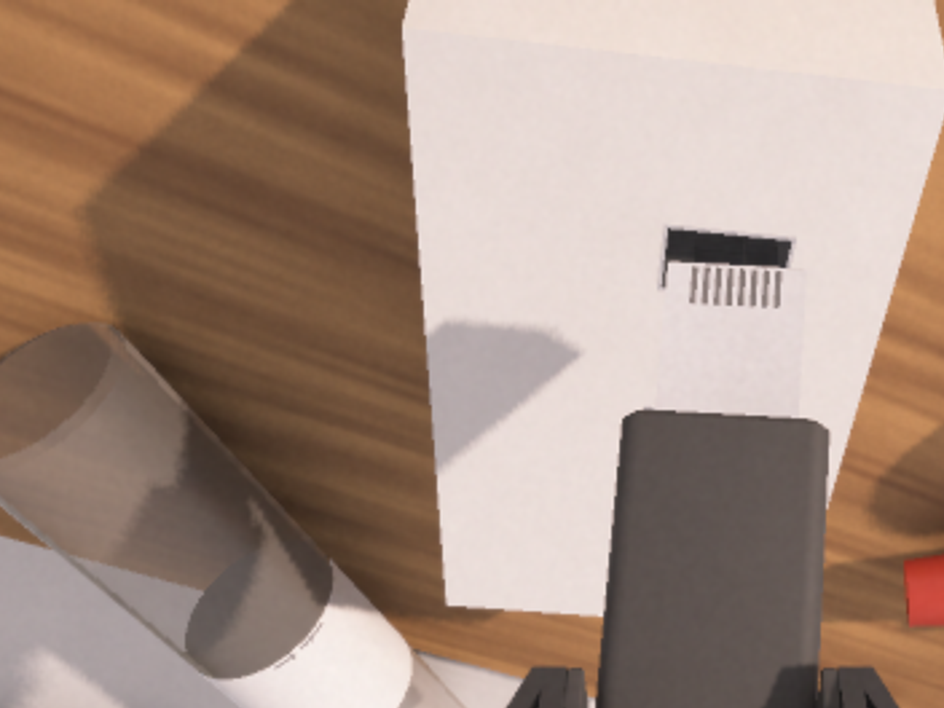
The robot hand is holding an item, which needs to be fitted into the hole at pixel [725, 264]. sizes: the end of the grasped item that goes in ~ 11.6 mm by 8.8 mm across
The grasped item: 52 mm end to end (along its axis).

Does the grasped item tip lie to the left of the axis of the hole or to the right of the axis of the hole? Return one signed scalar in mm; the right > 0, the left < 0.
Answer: 1.0
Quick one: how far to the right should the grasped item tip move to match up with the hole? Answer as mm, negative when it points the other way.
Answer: -1.0
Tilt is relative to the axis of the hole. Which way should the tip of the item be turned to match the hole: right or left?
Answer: Left
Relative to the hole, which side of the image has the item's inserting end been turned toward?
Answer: Right
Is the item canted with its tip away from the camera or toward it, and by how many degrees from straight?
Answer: Tip toward the camera, 20°
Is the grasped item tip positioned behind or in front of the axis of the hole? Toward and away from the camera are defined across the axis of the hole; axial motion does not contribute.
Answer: In front
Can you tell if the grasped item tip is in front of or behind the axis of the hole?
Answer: In front
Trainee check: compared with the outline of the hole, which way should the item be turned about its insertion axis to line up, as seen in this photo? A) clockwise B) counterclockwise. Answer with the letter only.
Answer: A
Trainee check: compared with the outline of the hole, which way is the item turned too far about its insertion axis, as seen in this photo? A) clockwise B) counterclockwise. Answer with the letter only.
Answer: B
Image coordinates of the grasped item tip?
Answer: (736, 284)
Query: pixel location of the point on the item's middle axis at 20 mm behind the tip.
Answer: (721, 501)
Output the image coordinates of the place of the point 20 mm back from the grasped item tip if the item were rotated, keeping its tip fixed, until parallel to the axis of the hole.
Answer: (741, 453)
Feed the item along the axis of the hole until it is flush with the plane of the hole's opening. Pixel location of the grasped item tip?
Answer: (734, 186)
